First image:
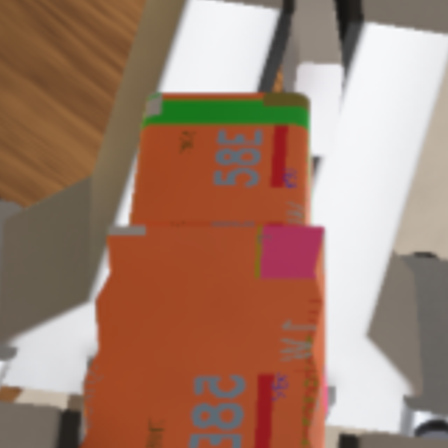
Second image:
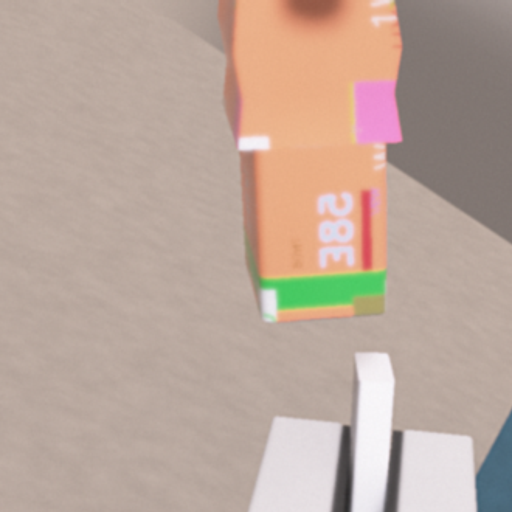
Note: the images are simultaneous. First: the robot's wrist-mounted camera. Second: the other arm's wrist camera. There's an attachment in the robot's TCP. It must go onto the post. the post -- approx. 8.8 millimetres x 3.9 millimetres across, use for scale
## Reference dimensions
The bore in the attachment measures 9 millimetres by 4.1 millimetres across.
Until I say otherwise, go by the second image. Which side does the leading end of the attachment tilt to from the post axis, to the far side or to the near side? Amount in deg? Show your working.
Leading end at [313, 287]
30 mm back along its center line: [305, 8]
If it were straight, that would be at [327, 6]
The difference has a component of 2.6 px to the near side
At about 1.52 px/mm, that's 2.6 / 1.52 = 1.7 mm
Its tail end leans asin(1.7 / 30) = 3° that way, so its leading end points to the far side
Answer: Far side, 3°

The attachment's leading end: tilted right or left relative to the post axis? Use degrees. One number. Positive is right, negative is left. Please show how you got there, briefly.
Leading end at [313, 287]
30 mm back along its center line: [305, 8]
If it were straight, that would be at [327, 6]
The difference has a component of 21.4 px left
At about 9.99 px/mm, that's 21.4 / 9.99 = 2.1 mm
Its tail end leans asin(2.1 / 30) = 4° that way, so its leading end points right
Answer: 4

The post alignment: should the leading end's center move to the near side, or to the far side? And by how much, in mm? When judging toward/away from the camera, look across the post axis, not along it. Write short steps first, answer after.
The second image: leading end at [313, 287], post at [374, 367]
The first image: leading end at [230, 185], post at [316, 110]
Let g be the gap along the axis, d the offset away from the second image's camera, and s the offset to the right in the second image
s ≈ -7.2 mm
In the second image it looks 8.2 mm out along the axis: 0.93 g + 0.37 d + 0.01 s = 8.2
In the first image it looks 5.3 mm out along the axis: 0.5 g - 0.84 d + 0.24 s = 5.3
Solving: g = 9.9 mm, d = -2.5 mm
Answer: Far side, 2.5 mm

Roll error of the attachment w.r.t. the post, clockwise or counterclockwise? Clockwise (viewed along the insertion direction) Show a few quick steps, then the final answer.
Across its leading end, its midline runs from [253, 291] to [373, 283]
Matched to the post, that would run from [252, 289] to [373, 285]
So it's rolled about 6° counterclockwise
Answer: Counterclockwise
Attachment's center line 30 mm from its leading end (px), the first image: [210, 416]
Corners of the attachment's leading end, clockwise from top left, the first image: [144, 90], [310, 90], [312, 277], [154, 276]
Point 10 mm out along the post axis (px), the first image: [323, 171]
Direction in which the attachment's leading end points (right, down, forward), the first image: [0.04, -0.60, 0.80]
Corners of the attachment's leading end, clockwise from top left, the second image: [244, 262], [359, 254], [388, 315], [262, 324]
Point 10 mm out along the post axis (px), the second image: [379, 284]
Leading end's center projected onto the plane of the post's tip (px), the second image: [309, 371]
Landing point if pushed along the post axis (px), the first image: [227, 125]

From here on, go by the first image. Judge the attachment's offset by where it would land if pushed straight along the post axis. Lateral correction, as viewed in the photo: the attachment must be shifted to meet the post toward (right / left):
Right

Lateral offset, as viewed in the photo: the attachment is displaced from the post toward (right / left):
Left

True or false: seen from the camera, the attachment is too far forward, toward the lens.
False

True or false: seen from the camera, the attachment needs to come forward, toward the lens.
True
